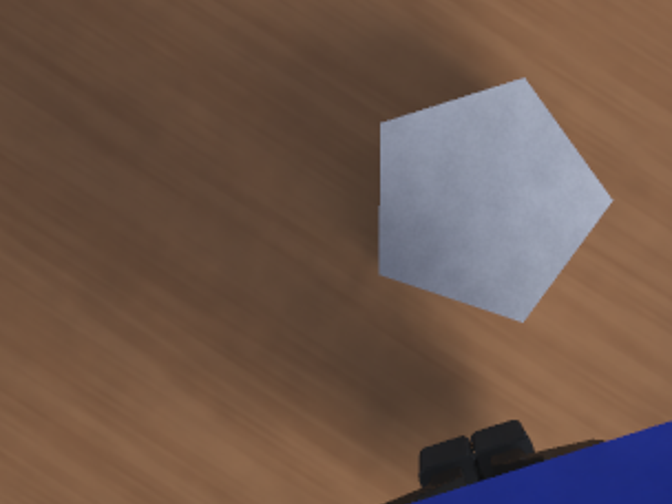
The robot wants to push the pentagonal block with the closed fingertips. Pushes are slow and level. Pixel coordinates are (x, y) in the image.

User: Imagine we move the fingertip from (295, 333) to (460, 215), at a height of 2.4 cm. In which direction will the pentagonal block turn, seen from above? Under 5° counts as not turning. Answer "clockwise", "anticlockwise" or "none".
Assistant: none
